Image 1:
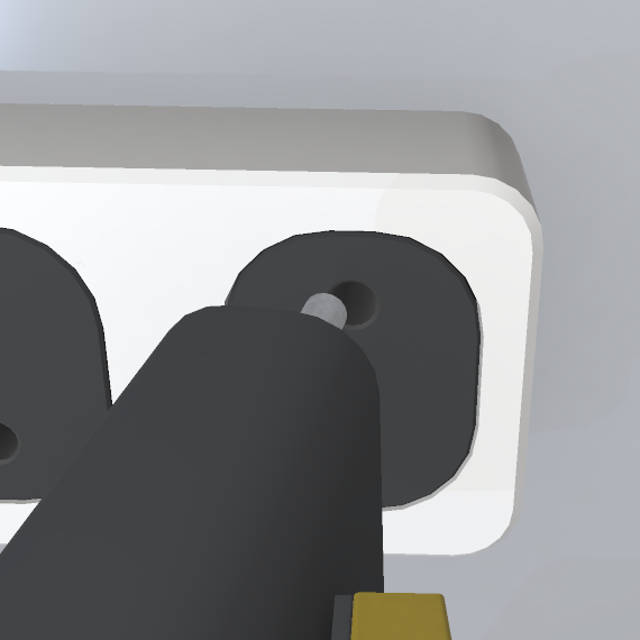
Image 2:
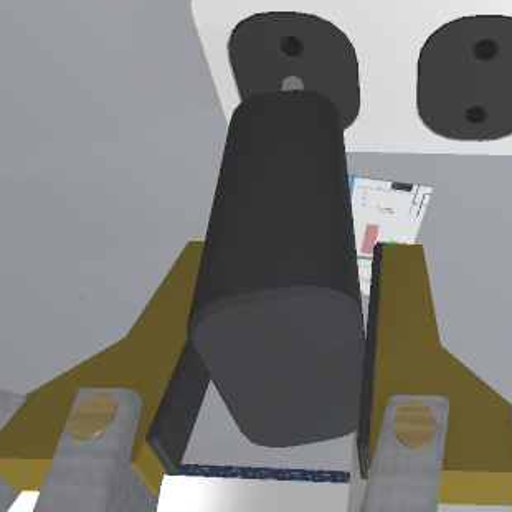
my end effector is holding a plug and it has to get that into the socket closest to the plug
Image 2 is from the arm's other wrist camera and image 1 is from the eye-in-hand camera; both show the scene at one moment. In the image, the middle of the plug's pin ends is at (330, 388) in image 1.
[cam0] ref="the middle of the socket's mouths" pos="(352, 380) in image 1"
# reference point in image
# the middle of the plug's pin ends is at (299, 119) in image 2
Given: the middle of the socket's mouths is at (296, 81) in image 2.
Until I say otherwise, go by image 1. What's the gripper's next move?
Tilt the plug's tail end 9.7 deg to the right and 6.0 deg toward the viewer, pivoting on its tip. Shift the plug 2.2 mm to the right and 3.6 mm away from the viewer. Then slide it straight in.

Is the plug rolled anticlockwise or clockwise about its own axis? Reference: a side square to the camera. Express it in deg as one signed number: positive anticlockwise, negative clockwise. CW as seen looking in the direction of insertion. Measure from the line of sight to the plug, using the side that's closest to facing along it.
22.3
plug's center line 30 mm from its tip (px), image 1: (237, 594)
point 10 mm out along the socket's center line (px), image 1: (347, 426)
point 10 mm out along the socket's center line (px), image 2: (287, 110)
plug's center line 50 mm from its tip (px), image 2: (295, 334)
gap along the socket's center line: 8.7 mm
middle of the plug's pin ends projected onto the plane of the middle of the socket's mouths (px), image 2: (306, 94)
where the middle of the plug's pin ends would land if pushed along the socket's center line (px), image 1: (336, 350)

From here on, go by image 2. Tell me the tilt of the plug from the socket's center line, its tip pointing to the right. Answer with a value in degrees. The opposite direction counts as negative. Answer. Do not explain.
-8.1

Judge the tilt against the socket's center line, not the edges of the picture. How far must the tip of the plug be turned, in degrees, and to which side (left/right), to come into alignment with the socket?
8.1 degrees, right
